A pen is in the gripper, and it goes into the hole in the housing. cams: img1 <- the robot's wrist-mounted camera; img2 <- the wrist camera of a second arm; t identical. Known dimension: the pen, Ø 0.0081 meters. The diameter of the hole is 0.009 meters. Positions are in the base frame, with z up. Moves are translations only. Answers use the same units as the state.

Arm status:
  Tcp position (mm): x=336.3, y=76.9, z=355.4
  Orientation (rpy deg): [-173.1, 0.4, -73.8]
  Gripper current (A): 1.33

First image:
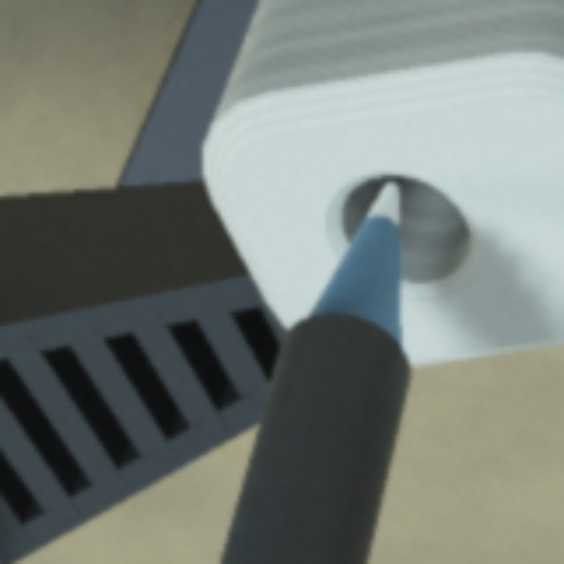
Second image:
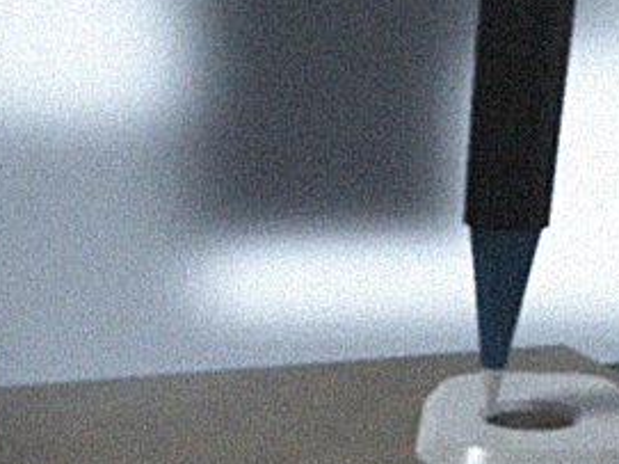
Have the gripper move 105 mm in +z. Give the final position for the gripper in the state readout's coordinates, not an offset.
x=336.3, y=76.9, z=460.4
